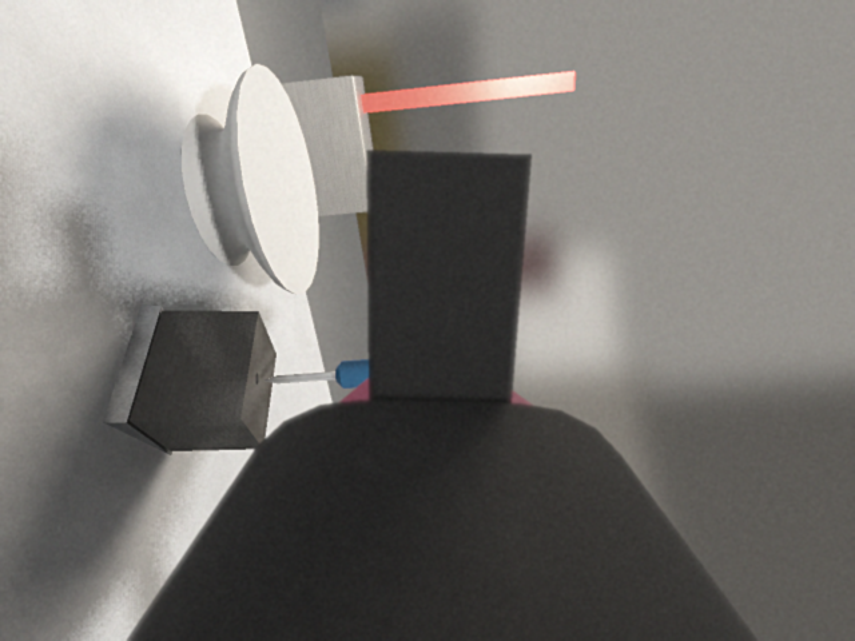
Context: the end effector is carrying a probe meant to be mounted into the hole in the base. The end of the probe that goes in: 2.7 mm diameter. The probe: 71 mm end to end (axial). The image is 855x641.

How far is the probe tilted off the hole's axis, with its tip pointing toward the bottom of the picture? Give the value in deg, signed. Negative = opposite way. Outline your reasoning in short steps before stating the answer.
Tip at (264, 380)
30 mm back along its center line: (358, 373)
If it were straight, that would be at (359, 379)
The difference has a component of 5.8 px toward the top of the picture
At about 3.12 px/mm, that's 5.8 / 3.12 = 1.9 mm
Its back end leans asin(1.9 / 30) = 4° that way, so its tip points toward the bottom of the picture
So: 4
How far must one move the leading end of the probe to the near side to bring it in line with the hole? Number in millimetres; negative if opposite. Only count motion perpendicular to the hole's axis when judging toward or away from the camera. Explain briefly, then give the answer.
Tip at (264, 380), hole at (257, 378)
Gap along the axis ≈ 2.3 mm
Pushed straight in, it lands at (257, 380)
Its miss has a component of 0.3 px to the far side
Scale that way ≈ 0.84 px/mm
Offset = 0.3 / 0.84 = 0.4 mm
So: 0.4
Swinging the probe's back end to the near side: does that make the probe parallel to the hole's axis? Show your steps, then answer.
If it were straight, the probe would be seen about 76° from end-on
It's seen about 69° from end-on
Its back end leans 76 - 69 = 7° to the near side, so its tip points to the far side
So: no
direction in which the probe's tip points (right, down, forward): [-1.00, 0.08, 0.02]
